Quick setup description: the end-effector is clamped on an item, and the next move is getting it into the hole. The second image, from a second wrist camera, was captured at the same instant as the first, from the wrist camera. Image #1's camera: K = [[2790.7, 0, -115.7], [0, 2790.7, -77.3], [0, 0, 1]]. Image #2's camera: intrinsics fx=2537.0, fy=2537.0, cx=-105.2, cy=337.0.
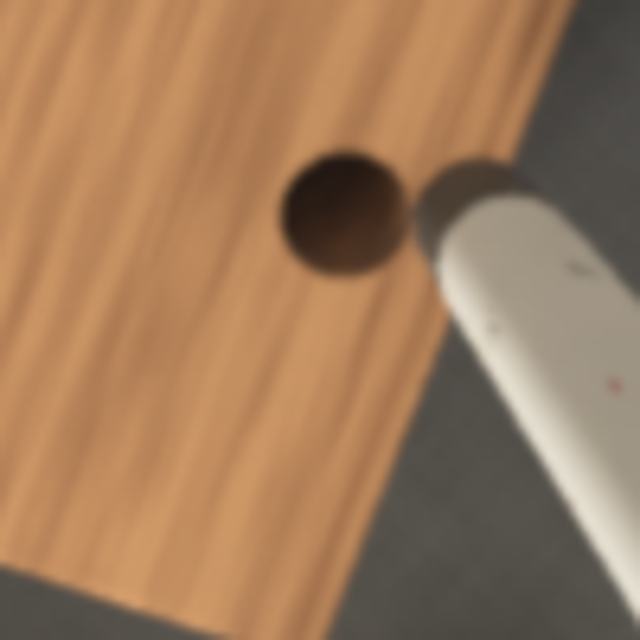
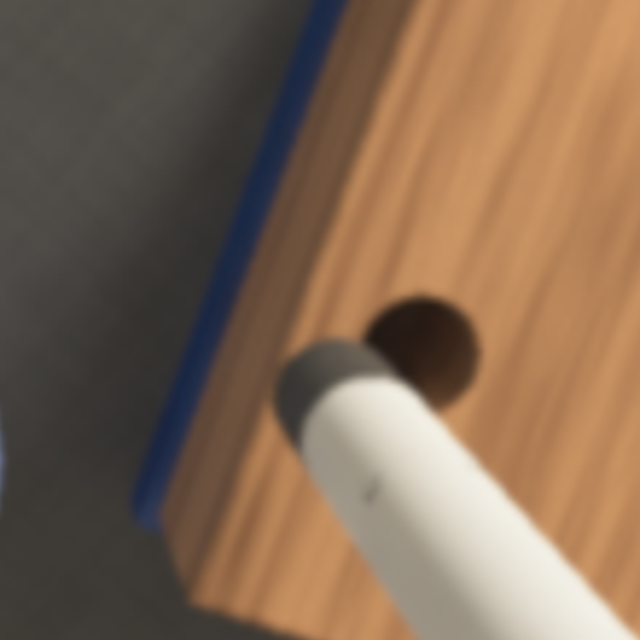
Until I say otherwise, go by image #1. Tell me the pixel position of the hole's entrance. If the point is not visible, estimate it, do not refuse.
[345, 215]
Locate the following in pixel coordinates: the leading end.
[476, 219]
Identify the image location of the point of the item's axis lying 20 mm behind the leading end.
[525, 285]
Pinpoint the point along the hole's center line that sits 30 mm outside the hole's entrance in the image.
[413, 340]
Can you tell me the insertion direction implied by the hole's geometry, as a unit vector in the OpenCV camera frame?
[0.02, -0.16, 0.99]
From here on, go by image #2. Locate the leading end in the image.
[330, 394]
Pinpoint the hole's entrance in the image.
[419, 355]
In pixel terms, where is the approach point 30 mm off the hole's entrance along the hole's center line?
[500, 430]
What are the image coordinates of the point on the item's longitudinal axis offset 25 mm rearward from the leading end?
[397, 482]
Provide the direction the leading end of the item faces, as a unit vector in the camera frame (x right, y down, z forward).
[-0.02, -0.22, 0.98]
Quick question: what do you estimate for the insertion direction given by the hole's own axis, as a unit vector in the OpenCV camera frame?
[0.02, -0.16, 0.99]
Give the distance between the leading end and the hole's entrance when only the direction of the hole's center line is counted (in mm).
7 mm
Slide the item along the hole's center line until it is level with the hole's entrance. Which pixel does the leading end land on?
[316, 377]
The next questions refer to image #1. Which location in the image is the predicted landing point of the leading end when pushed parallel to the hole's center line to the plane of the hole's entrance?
[457, 192]
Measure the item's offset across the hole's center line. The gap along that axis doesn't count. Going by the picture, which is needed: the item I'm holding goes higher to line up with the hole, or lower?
lower
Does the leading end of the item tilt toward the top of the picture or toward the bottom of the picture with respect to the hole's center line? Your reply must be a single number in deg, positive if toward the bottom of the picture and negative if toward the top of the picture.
+3
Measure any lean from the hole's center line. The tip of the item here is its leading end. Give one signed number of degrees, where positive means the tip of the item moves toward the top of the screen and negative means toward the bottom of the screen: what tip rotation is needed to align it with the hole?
3
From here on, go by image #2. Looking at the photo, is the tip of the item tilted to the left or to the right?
To the left.
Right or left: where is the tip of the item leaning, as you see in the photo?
left
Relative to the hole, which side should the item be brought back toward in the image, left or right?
Right
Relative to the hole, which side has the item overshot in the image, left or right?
Left
